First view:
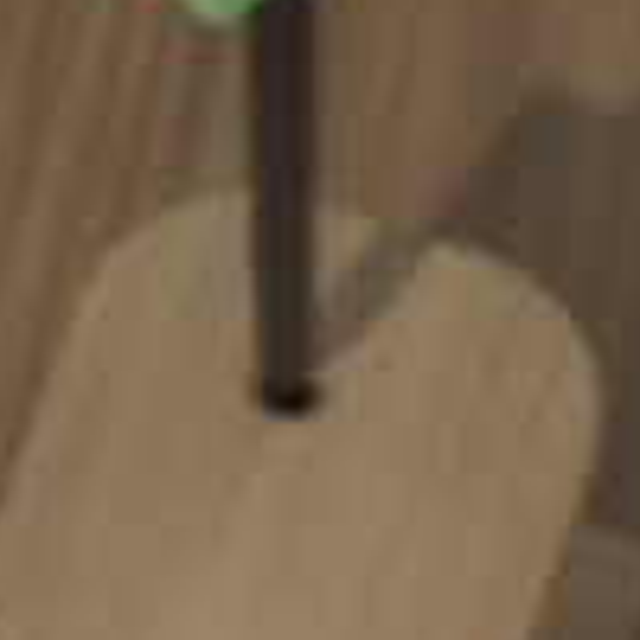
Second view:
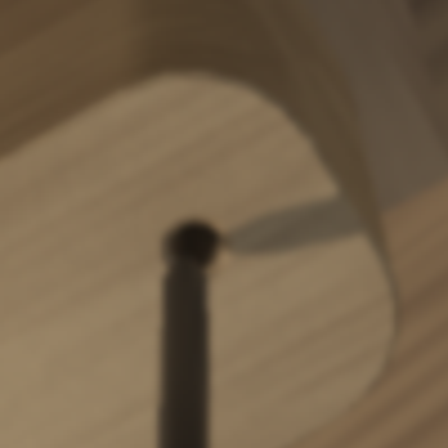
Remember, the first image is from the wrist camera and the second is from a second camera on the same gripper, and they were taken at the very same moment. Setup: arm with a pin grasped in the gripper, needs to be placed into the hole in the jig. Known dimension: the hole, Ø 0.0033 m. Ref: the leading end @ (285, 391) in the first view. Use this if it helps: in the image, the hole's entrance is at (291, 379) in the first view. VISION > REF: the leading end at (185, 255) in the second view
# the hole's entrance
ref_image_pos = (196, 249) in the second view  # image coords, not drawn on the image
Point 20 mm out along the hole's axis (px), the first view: (299, 178)
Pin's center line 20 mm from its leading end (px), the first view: (282, 200)
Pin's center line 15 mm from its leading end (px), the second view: (184, 361)
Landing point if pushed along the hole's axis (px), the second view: (185, 254)
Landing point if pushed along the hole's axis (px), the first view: (285, 393)

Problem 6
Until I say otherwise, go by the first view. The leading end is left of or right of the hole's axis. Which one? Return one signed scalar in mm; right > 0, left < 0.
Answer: -0.3

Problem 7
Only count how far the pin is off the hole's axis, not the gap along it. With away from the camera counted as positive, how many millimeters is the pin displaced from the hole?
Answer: -0.7 mm

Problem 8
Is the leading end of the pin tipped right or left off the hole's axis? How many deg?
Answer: 1° right

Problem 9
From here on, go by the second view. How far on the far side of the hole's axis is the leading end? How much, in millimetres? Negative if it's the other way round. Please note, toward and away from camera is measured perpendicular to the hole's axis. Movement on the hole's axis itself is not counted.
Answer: 0.3

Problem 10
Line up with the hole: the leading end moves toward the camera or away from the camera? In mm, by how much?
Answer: 0.3 mm toward
